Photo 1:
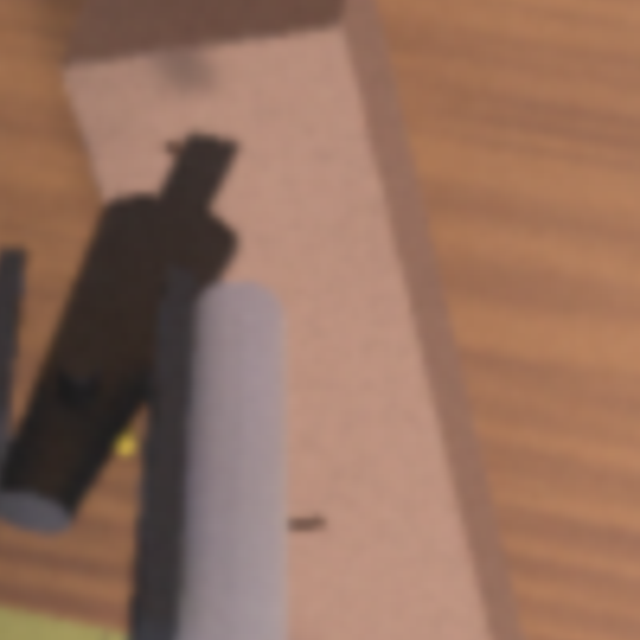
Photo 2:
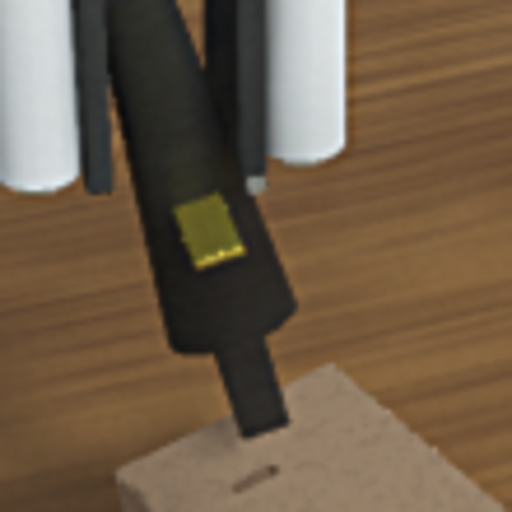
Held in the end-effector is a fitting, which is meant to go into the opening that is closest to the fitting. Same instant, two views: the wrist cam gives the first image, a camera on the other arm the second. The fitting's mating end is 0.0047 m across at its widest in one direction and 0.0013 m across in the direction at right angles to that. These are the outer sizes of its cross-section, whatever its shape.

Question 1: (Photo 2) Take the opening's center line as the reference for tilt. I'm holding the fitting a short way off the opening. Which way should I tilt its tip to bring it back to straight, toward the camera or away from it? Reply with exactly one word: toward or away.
toward

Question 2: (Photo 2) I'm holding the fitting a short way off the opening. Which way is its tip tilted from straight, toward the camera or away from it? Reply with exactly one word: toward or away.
away

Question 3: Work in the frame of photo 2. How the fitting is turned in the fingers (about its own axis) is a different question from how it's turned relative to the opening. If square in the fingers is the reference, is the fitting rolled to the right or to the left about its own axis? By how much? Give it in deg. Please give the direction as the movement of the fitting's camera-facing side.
Hard to tell from this view: somewhere between 23 degrees left and 8 degrees right. A closer look or another angle would help.

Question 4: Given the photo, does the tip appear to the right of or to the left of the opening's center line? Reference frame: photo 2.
right

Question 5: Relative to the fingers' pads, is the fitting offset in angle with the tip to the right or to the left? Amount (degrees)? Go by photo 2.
13 degrees right

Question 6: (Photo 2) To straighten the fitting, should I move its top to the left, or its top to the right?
Top to the right

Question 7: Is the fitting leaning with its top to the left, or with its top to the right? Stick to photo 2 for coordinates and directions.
Top to the left

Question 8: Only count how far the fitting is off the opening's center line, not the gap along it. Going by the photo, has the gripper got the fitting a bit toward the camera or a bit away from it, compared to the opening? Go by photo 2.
A bit away from the camera, 3.0 mm.

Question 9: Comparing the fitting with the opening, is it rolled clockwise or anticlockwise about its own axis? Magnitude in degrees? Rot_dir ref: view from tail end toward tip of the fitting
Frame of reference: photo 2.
Can't tell exactly from this view: somewhere between 39 degrees clockwise and 8 degrees clockwise. A closer look or another angle would help.

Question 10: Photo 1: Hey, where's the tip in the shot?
(213, 141)

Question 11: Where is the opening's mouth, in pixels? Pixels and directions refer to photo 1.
(192, 145)

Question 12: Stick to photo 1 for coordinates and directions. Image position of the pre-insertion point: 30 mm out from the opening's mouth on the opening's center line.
(131, 356)

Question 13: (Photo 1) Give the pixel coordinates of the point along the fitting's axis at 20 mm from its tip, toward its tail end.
(145, 279)

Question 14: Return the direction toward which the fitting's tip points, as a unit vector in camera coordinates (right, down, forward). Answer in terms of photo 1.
[0.33, -0.54, 0.77]

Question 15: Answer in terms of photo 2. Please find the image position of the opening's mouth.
(255, 479)

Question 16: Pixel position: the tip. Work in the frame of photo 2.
(265, 428)

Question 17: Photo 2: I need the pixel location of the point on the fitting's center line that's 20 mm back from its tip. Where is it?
(214, 264)

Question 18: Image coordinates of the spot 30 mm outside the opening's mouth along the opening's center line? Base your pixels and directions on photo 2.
(213, 208)

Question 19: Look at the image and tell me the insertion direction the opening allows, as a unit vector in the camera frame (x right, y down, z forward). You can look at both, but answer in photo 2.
[0.11, 0.89, 0.44]

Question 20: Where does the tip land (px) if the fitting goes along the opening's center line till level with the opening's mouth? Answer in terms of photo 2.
(269, 454)

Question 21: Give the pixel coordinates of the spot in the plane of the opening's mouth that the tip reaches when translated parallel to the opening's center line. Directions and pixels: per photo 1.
(219, 122)

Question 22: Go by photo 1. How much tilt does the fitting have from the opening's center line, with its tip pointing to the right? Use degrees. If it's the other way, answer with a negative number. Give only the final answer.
+6

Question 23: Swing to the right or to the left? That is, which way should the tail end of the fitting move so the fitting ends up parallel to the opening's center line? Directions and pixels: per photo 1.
right
